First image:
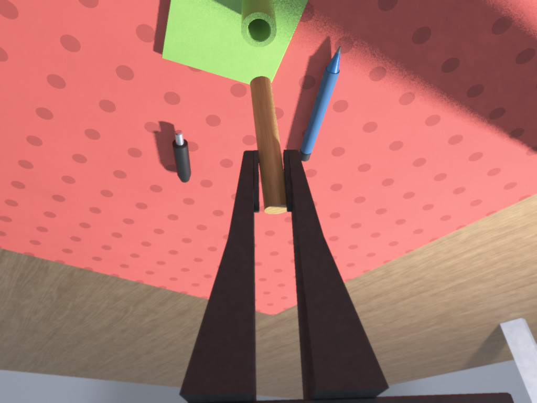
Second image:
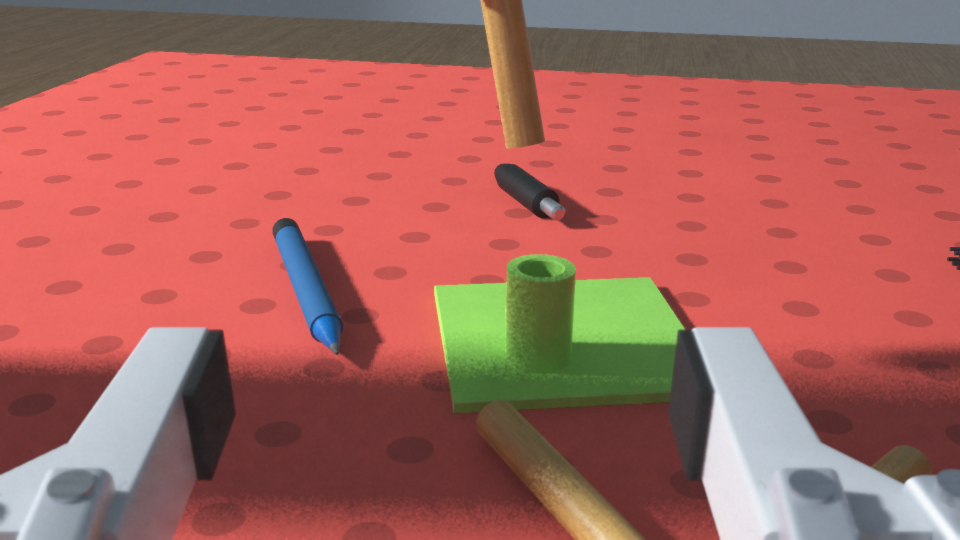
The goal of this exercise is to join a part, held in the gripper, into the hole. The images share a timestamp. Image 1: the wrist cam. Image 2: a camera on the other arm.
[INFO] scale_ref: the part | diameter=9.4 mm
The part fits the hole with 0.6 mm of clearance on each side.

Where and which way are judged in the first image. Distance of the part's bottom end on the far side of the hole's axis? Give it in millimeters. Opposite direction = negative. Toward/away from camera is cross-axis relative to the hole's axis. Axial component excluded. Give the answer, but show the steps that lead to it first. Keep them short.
The first image: tip at (260,83), hole at (258,30)
The second image: tip at (525,144), hole at (541,267)
Let g be the gap along the axis, d the offset away from the first image's camera, and s the offset to the right in the first image
s ≈ 0.1 mm
In the first image it looks 21.1 mm out along the axis: 0.47 g + 0.88 d = 21.1
In the second image it looks 29.1 mm out along the axis: 0.92 g + 0.34 d - 0.21 s = 29.1
Solving: g = 28.4 mm, d = 8.8 mm
=> 8.8

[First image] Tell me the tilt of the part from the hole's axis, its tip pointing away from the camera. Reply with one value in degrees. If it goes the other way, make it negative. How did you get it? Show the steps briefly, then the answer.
If it were straight, the part would be seen about 35° from end-on
It's seen about 50° from end-on
Its rear end leans 50 - 35 = 15° away from the camera, so its tip points towards the camera
=> -15

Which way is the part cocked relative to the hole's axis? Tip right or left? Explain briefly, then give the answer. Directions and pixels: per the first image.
Tip at (260,83)
50 mm back along its center line: (273,186)
If it were straight, that would be at (262,168)
The difference has a component of 10.9 px right
At about 2.69 px/mm, that's 10.9 / 2.69 = 4.1 mm
Its rear end leans asin(4.1 / 50) = 5° that way, so its tip points left
=> left

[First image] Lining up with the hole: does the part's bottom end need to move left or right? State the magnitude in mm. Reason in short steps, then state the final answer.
Tip at (260,83), hole at (258,30)
Gap along the axis ≈ 28.5 mm
Pushed straight in, it lands at (259,48)
Its miss has a component of 0.3 px right
Scale that way ≈ 2.1 px/mm
Offset = 0.3 / 2.1 = 0.1 mm
=> left, 0.1 mm
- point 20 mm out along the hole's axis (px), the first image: (259,54)
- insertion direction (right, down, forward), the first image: [-0.03, -0.80, 0.60]
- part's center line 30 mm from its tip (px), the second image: (503,15)
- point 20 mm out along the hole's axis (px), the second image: (544,189)
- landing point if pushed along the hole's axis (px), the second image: (522,255)

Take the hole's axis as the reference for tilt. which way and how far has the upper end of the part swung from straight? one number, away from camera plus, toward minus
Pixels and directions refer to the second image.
+10°
